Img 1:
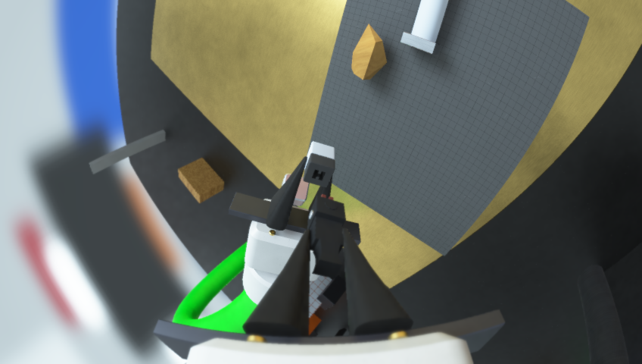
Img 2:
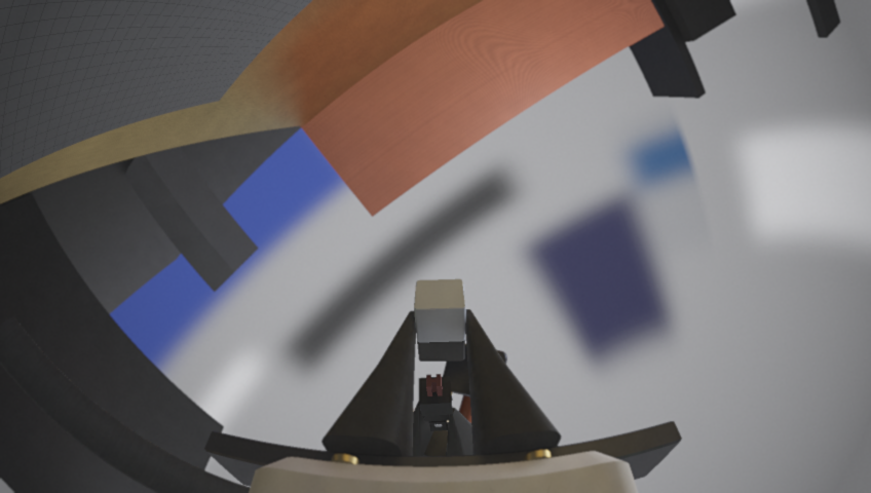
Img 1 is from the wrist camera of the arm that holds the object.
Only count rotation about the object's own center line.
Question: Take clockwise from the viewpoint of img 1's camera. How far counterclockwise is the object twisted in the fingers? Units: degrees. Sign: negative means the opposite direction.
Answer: -23
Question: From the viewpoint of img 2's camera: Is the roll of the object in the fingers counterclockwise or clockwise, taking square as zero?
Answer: Counterclockwise
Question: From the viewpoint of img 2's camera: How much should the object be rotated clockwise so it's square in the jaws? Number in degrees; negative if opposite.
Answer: +23
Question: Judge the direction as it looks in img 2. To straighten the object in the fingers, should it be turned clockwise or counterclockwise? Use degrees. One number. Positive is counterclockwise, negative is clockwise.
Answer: -23
